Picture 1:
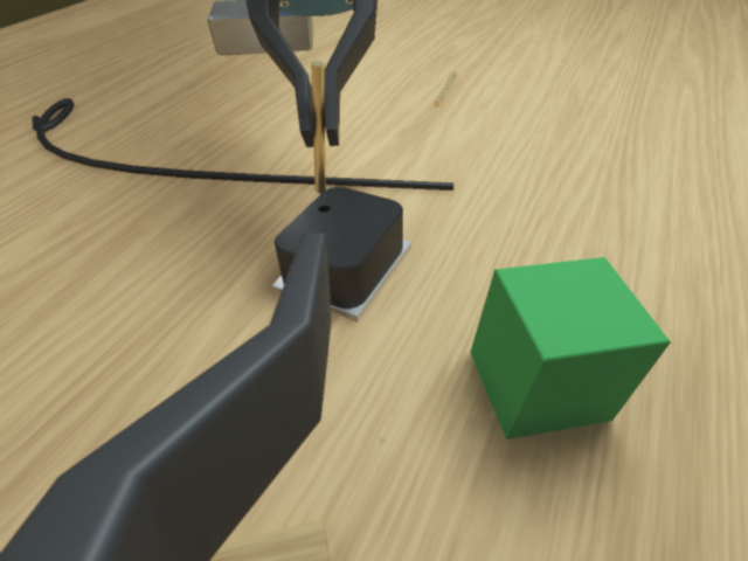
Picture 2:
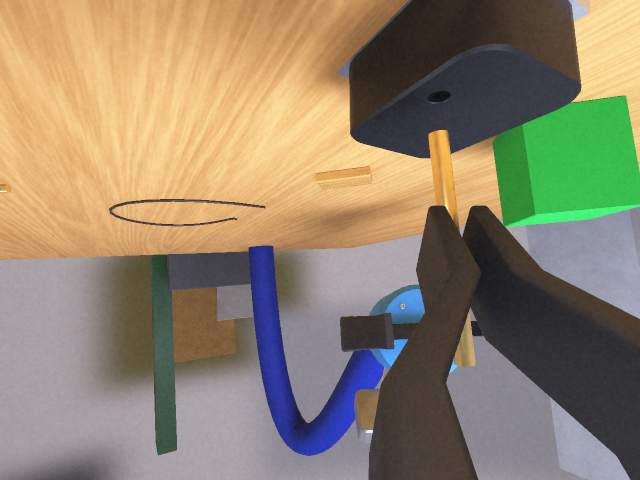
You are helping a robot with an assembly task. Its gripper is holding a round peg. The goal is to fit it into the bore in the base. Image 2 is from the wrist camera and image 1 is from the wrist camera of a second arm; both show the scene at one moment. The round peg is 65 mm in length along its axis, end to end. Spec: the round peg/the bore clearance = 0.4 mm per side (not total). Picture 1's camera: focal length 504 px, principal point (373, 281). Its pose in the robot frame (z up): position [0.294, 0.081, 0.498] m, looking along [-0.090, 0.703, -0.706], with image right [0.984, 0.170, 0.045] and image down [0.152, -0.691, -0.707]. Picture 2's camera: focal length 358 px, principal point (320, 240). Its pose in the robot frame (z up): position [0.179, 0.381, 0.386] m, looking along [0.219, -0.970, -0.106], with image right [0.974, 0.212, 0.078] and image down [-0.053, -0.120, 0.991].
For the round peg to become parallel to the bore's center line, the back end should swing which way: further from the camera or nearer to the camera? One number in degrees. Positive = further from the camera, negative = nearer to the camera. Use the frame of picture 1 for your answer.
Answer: 5
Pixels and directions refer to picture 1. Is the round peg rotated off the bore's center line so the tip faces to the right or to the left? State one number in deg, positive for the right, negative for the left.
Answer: -5
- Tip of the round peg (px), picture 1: (320, 190)
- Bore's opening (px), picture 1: (324, 208)
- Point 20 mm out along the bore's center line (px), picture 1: (320, 175)
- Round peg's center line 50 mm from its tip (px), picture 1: (318, 98)
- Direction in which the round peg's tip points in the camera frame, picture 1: [-0.06, 0.69, 0.73]
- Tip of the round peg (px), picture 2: (438, 133)
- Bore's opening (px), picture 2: (438, 97)
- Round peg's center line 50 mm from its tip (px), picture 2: (458, 307)
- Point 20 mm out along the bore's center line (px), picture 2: (442, 162)
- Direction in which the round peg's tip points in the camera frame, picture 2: [-0.09, -0.99, 0.08]
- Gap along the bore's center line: 11.2 mm
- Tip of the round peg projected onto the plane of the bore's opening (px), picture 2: (436, 97)
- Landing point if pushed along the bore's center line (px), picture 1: (322, 208)
